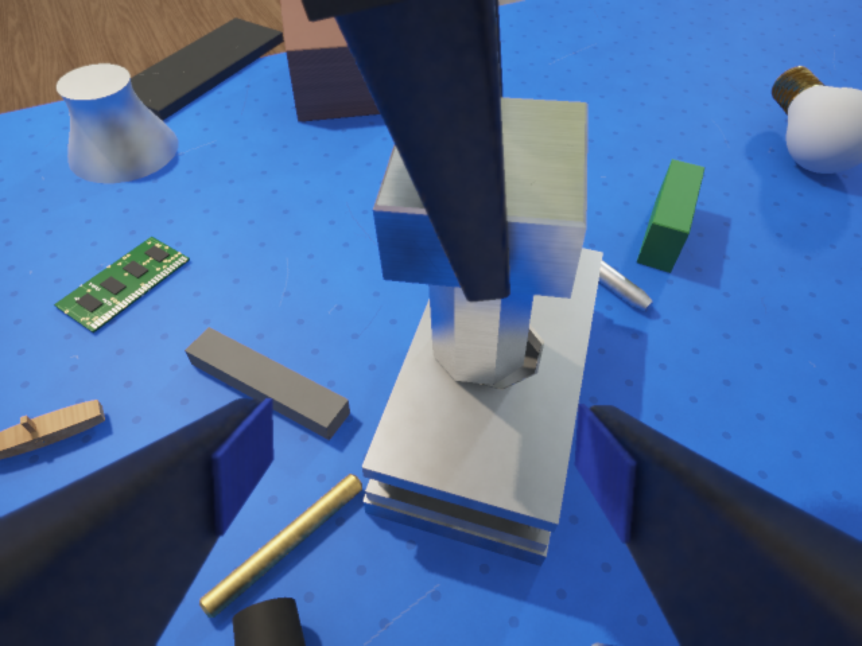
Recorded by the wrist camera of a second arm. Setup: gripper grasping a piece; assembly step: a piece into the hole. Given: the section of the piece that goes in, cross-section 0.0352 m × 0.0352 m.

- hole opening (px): (493, 345)
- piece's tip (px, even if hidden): (479, 346)
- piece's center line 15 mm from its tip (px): (480, 323)
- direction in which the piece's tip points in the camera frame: [0.04, 0.61, 0.79]
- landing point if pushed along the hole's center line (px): (479, 348)
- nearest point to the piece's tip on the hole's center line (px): (493, 343)
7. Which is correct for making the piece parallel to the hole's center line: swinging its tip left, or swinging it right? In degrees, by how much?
3.1° left
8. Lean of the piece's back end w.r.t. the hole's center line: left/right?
left
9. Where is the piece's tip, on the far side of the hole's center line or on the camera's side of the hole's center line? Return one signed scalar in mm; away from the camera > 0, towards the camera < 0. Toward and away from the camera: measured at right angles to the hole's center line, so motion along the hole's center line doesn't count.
-3
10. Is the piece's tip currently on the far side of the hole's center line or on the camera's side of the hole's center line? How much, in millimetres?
3 mm to the camera's side
